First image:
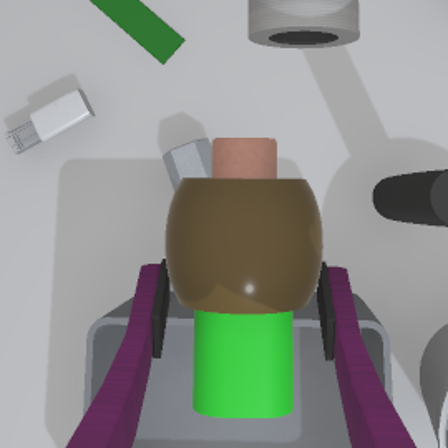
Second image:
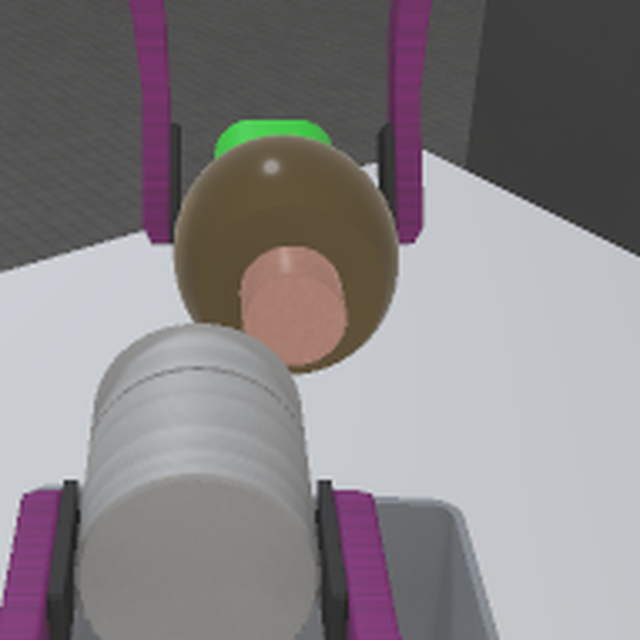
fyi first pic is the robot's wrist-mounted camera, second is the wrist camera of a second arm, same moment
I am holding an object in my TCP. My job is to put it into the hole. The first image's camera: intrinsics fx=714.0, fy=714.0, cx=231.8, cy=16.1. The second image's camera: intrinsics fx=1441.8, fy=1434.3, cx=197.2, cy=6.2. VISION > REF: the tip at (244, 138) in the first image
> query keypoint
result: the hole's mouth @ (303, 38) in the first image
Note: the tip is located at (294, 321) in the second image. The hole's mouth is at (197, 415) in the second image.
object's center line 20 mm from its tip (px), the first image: (243, 256)
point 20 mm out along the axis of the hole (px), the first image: (304, 149)
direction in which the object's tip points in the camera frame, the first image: [0.01, -0.98, 0.21]
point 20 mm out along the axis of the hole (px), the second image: (197, 312)
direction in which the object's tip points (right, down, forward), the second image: [0.00, 0.29, -0.96]
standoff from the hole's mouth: 1.83 cm
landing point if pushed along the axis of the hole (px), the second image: (306, 416)
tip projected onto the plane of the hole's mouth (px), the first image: (245, 37)
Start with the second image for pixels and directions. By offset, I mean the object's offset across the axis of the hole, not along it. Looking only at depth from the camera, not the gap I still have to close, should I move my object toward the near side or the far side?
Toward the near side.
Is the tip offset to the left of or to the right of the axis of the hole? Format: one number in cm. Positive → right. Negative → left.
1.06
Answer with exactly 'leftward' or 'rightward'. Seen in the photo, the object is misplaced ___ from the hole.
rightward
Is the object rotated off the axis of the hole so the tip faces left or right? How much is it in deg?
0°
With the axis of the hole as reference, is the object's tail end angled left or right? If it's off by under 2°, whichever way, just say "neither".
neither
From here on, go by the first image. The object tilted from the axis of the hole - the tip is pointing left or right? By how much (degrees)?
0°
